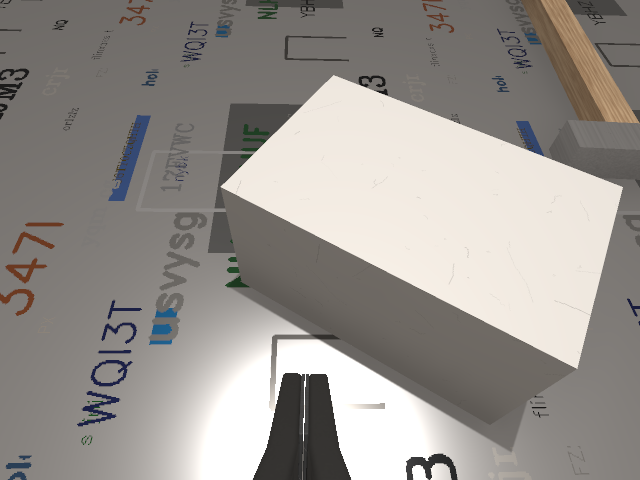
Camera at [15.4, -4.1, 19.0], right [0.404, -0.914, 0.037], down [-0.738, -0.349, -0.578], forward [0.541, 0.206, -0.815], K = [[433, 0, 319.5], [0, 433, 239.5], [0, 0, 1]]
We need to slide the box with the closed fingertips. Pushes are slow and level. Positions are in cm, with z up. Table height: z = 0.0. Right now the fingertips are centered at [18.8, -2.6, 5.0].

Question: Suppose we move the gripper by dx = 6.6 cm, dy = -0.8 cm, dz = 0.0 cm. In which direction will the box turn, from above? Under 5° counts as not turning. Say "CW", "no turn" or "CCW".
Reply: no turn

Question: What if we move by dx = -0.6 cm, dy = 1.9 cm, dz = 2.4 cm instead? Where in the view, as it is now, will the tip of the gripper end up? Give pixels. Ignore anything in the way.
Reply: [233, 366]

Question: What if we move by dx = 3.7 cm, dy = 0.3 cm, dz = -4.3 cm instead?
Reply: [332, 345]

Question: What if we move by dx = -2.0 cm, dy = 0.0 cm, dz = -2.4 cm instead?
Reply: [278, 475]

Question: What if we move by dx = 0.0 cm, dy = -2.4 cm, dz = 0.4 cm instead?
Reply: [379, 431]

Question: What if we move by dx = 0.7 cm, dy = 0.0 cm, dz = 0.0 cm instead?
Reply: [313, 379]

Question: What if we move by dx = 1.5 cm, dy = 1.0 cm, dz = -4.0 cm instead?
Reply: [296, 382]
